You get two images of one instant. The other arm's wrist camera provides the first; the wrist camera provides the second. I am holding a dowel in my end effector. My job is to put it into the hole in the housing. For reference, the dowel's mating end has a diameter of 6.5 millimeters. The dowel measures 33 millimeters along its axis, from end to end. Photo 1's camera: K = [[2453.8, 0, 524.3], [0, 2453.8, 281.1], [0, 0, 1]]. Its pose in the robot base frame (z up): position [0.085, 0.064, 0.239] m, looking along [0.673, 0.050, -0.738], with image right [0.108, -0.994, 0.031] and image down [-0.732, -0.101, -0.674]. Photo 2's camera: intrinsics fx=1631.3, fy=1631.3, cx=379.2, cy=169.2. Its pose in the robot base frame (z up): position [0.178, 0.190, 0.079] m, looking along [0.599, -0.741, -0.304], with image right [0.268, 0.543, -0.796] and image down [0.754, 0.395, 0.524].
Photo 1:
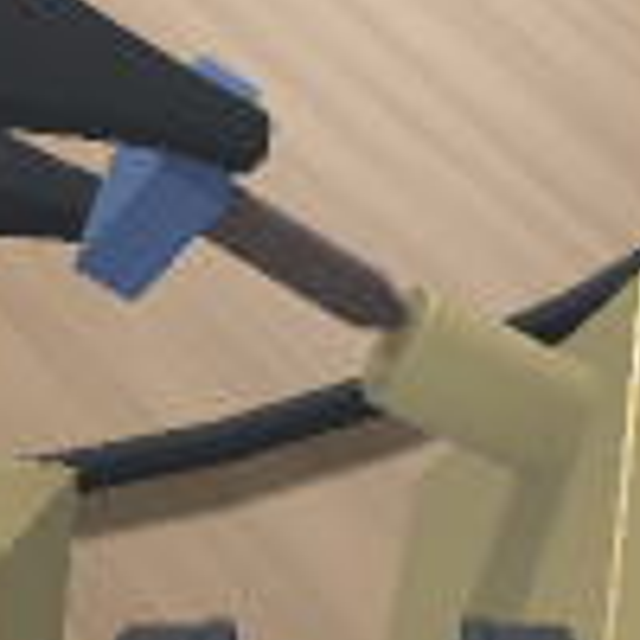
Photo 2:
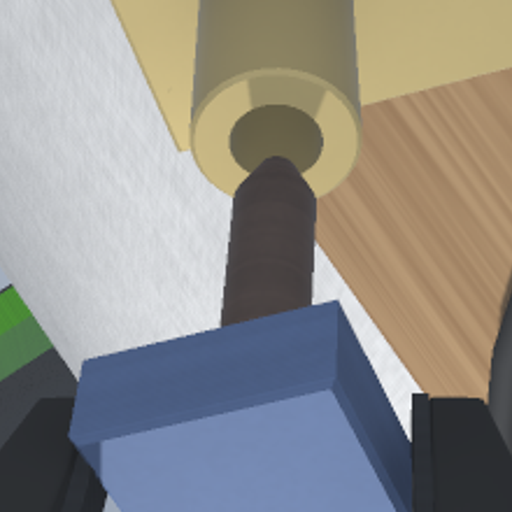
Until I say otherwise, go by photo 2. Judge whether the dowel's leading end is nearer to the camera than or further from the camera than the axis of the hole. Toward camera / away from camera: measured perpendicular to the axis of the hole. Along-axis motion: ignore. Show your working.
Photo 2: tip at (277, 170), hole at (276, 142)
Photo 1: tip at (399, 319), hole at (394, 341)
Let g be the gap along the axis, d the offset away from photo 2's camera, and s the offset to the right in photo 2
s ≈ 0.1 mm
In photo 2 it looks 2.2 mm out along the axis: 0.6 g + 0.8 d = 2.2
In photo 1 it looks 0.6 mm out along the axis: 0.95 g + 0.13 d + 0.28 s = 0.6
Solving: g = 0.3 mm, d = 2.6 mm
Answer: further
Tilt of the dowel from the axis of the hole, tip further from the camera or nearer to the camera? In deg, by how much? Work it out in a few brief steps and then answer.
Tip at (277, 170)
30 mm back along its center line: (255, 466)
If it were straight, that would be at (277, 450)
The difference has a component of 17.0 px further from the camera
At about 10.4 px/mm, that's 17.0 / 10.4 = 1.6 mm
Its tail end leans asin(1.6 / 30) = 3° that way, so its tip points nearer to the camera
Answer: nearer, 3 degrees
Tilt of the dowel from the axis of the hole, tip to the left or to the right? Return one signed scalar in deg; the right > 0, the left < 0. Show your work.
Tip at (277, 170)
30 mm back along its center line: (255, 466)
If it were straight, that would be at (277, 450)
The difference has a component of 22.2 px to the left
At about 15.23 px/mm, that's 22.2 / 15.23 = 1.5 mm
Its tail end leans asin(1.5 / 30) = 3° that way, so its tip points to the right
Answer: 3
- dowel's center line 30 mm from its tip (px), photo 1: (158, 173)
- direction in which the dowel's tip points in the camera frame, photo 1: [0.79, 0.50, 0.36]
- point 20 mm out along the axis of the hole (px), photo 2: (275, 314)
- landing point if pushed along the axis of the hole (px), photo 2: (277, 168)
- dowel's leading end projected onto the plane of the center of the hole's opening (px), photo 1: (401, 320)
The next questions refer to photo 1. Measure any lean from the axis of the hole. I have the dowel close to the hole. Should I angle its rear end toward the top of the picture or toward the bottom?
Bottom
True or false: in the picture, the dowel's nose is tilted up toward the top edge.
False
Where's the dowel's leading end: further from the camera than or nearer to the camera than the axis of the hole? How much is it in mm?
further, 1.2 mm
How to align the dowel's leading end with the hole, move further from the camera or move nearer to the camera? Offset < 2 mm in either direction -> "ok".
ok
